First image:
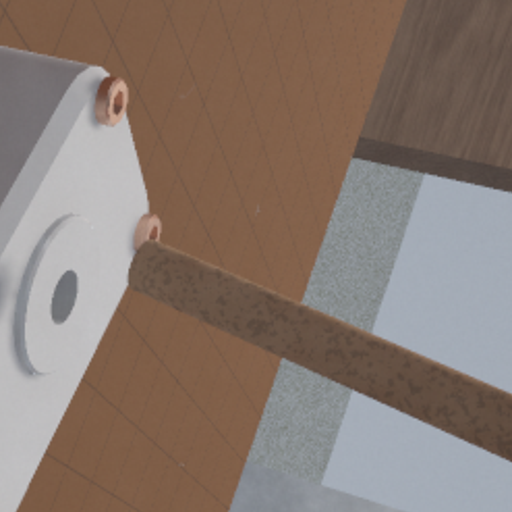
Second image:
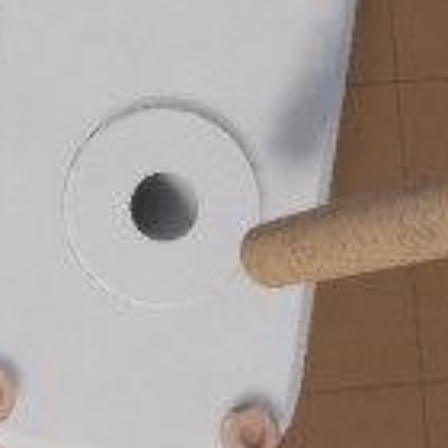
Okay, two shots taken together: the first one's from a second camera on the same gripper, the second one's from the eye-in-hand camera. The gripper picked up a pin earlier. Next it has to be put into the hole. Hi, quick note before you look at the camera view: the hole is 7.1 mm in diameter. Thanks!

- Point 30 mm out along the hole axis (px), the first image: (293, 362)
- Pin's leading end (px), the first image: (143, 264)
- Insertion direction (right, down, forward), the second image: [-0.11, 0.03, 0.99]

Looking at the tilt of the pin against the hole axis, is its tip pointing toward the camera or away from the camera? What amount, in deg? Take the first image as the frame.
Away, 5.1 degrees

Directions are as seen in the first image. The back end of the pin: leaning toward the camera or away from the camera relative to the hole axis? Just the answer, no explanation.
Toward

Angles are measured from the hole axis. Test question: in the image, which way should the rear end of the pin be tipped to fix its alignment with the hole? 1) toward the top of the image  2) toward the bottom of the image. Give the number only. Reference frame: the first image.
1

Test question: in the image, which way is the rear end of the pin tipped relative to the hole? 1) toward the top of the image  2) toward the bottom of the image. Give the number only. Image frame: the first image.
2
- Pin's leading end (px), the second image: (271, 255)

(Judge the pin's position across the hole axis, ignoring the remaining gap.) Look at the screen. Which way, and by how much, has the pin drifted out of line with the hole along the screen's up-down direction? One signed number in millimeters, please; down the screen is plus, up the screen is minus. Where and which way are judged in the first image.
-6.3 mm

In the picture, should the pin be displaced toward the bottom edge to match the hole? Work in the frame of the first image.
Yes
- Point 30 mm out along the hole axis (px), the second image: (259, 225)
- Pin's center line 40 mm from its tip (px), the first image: (466, 408)
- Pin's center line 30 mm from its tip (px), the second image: (409, 222)
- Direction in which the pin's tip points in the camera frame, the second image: [-0.14, 0.19, 0.97]
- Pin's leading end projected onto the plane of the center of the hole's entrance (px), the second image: (236, 246)

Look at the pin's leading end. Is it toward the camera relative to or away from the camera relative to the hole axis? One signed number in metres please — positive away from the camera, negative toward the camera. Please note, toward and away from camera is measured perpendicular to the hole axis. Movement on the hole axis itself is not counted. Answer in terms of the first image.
-0.0056
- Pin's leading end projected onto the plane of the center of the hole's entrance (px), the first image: (59, 242)
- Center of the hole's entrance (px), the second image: (164, 206)
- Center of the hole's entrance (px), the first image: (64, 297)

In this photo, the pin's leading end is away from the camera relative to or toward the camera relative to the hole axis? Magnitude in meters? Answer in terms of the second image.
Away, 0.0080 m

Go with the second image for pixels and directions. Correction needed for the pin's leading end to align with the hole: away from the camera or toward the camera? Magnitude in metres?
Toward, 0.0080 m
